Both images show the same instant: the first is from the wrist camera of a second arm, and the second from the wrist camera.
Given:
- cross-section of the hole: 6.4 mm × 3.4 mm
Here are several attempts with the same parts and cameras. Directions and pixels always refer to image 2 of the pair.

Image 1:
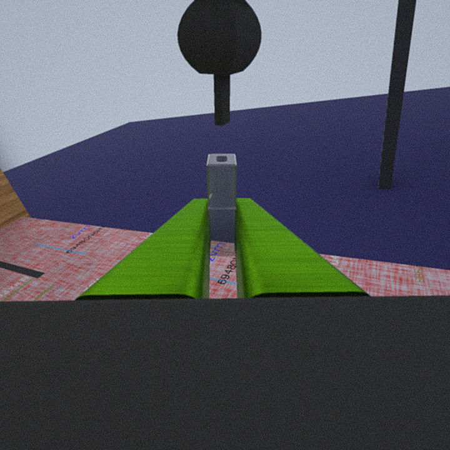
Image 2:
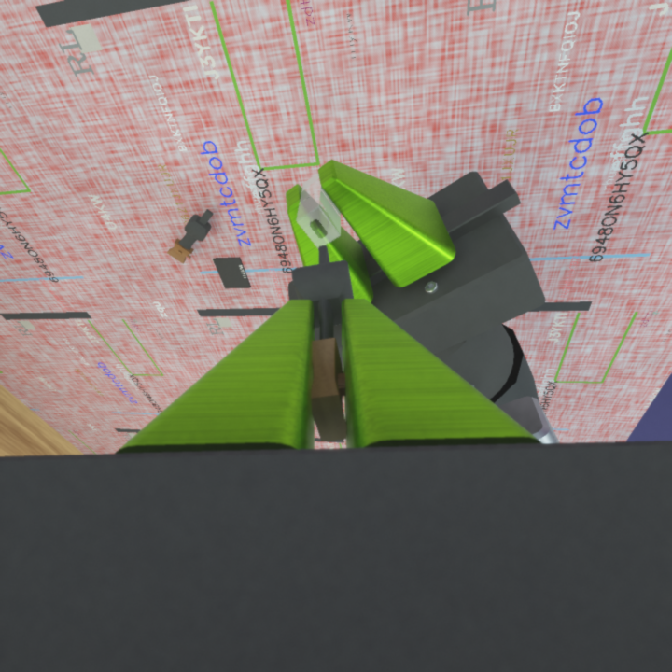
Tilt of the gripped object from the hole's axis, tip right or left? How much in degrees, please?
left, 3°
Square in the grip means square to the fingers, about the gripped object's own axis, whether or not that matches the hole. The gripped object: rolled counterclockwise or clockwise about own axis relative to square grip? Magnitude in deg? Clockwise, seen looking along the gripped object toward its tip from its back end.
counterclockwise, 9°
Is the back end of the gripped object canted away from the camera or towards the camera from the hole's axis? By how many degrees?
away, 4°
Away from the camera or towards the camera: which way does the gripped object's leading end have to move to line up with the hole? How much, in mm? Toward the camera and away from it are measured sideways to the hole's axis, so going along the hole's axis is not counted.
towards, 2.2 mm
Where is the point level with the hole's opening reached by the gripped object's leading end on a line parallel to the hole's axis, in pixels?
[325, 236]

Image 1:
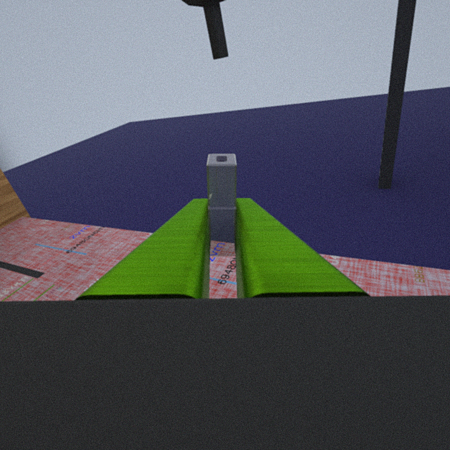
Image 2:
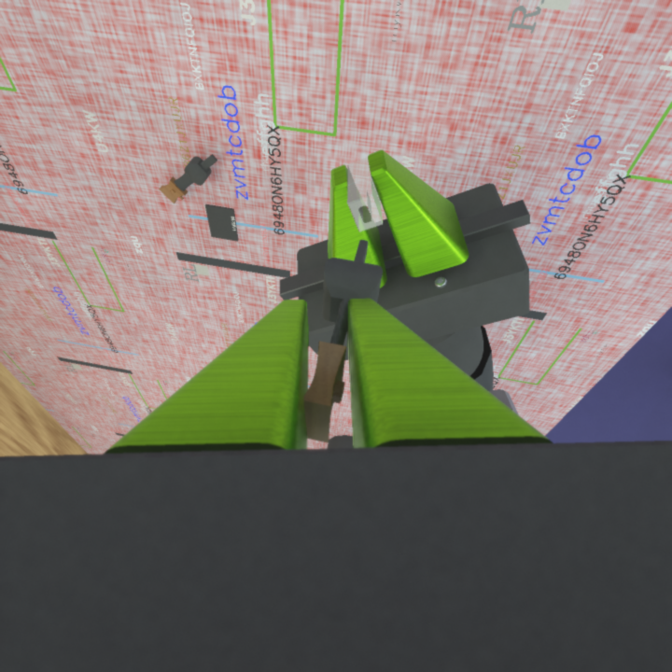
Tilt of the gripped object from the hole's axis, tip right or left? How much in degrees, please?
right, 11°
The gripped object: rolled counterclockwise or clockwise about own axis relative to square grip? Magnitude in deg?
clockwise, 3°
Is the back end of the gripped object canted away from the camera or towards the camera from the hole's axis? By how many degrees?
away, 3°
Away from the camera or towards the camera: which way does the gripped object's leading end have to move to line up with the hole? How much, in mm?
away, 3.9 mm
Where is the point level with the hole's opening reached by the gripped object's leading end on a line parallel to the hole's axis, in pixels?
[361, 204]

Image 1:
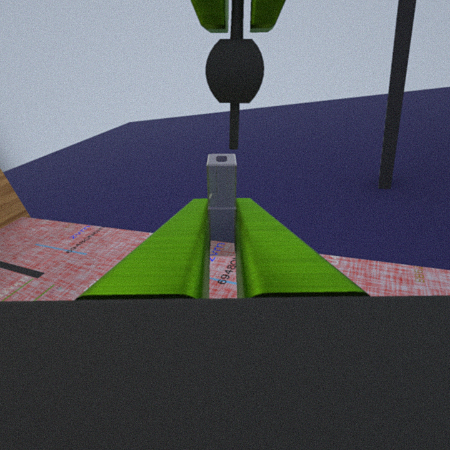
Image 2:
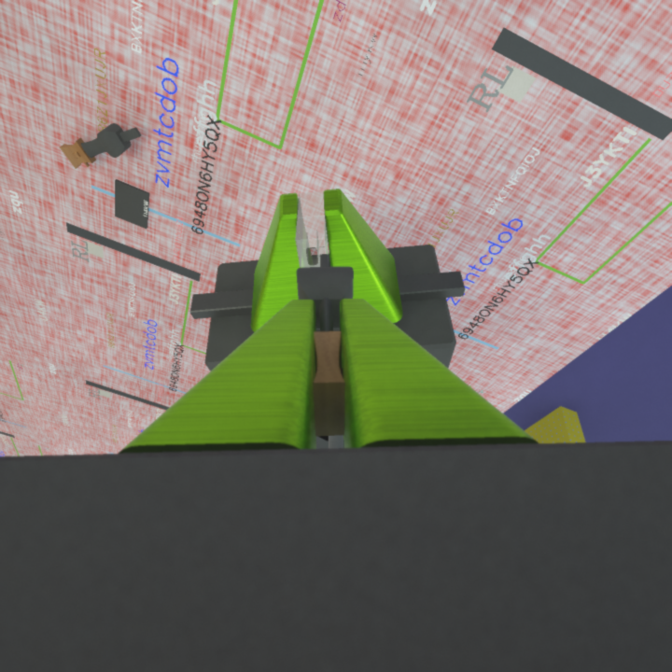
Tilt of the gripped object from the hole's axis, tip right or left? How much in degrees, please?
left, 1°
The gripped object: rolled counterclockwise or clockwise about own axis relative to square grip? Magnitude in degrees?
0°
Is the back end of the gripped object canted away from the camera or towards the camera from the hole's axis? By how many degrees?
towards, 5°
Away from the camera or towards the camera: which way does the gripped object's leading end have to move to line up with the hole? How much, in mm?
away, 0.2 mm
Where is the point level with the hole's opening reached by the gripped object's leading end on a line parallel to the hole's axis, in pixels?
[324, 256]

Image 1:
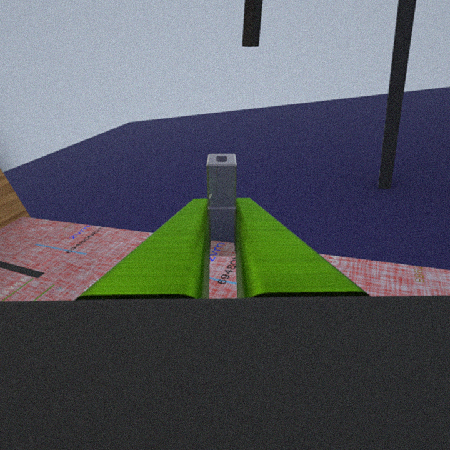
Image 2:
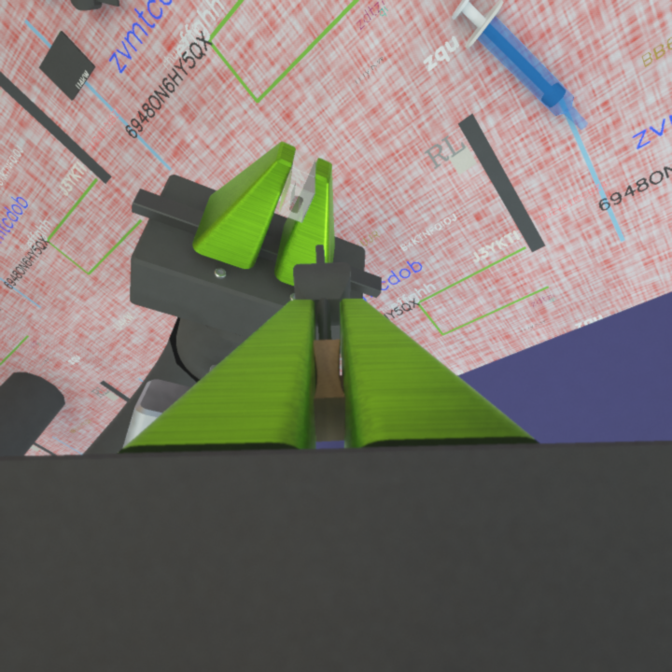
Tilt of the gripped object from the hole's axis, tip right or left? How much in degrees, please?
left, 2°
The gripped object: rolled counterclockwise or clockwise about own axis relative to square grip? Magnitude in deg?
0°
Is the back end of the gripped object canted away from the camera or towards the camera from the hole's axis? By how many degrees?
away, 1°
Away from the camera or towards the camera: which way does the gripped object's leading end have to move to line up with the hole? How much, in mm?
towards, 0.1 mm
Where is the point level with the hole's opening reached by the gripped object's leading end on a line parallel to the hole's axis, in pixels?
[320, 206]
